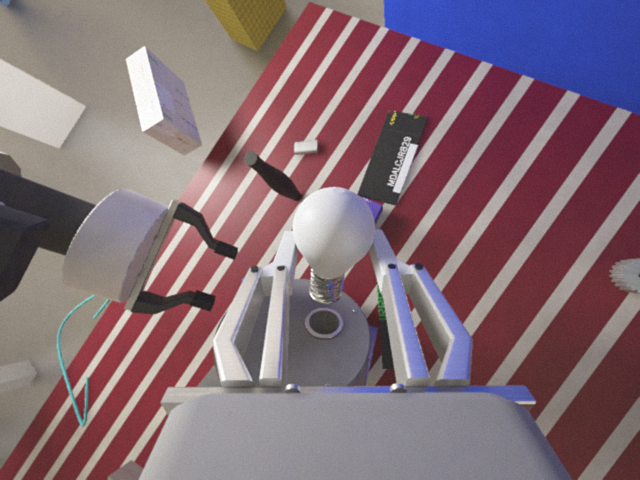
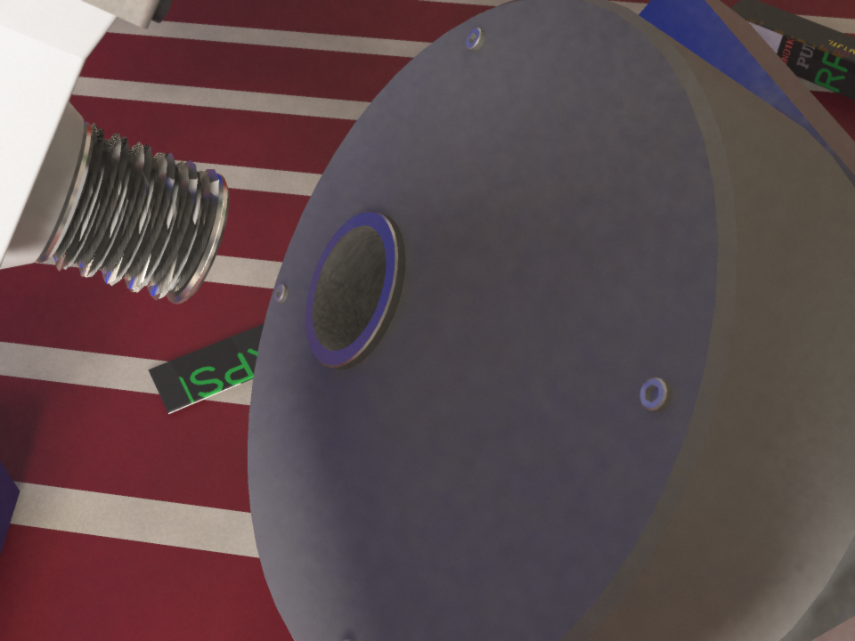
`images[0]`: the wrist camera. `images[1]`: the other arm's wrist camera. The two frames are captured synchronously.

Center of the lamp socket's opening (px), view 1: [324, 321]
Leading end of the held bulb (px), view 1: [325, 293]
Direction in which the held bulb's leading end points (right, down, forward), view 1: [-0.09, 0.87, 0.49]
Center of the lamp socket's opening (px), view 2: [347, 287]
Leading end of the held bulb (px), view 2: [200, 239]
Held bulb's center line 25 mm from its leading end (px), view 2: [61, 191]
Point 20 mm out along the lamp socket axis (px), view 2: [260, 259]
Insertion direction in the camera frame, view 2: [0.78, 0.25, 0.57]
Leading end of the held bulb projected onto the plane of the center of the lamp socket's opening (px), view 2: [347, 288]
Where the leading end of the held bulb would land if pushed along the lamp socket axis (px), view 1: [324, 321]
